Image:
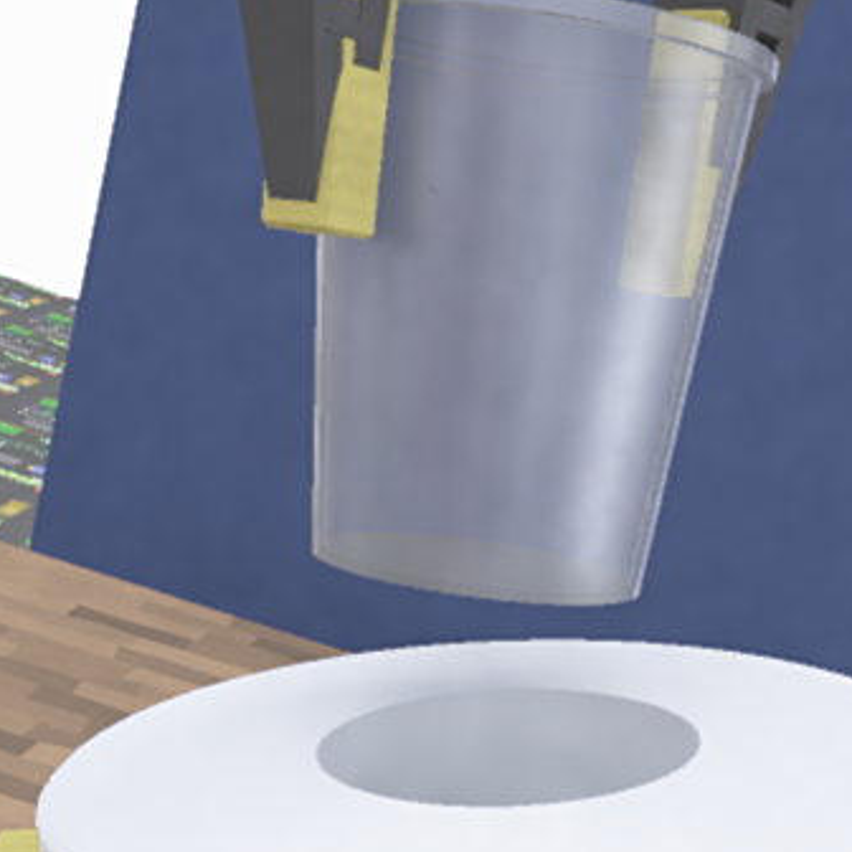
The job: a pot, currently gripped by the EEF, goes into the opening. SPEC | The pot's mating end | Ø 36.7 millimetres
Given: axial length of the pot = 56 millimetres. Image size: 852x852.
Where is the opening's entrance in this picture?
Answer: [508, 741]

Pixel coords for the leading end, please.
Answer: [476, 569]

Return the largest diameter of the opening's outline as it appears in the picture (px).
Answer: 385

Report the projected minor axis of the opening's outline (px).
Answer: 117

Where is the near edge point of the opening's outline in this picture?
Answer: [512, 806]

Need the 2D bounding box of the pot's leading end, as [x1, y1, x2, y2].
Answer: [312, 539, 638, 604]

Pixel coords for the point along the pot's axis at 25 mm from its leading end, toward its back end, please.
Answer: [505, 340]

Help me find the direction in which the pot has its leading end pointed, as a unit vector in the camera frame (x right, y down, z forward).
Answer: [-0.14, 0.95, 0.28]

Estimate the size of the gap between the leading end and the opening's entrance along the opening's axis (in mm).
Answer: 13.5

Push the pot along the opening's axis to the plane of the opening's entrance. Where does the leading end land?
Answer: [481, 685]

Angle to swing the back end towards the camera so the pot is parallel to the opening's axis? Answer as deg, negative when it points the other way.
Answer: 3

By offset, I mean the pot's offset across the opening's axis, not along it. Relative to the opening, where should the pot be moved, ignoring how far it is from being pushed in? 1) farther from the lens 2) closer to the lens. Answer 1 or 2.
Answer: 2

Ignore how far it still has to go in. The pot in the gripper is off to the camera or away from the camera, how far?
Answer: Away from the camera, 21.7 mm.

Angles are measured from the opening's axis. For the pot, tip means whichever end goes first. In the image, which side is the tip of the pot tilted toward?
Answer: Left

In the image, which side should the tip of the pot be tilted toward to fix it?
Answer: Right
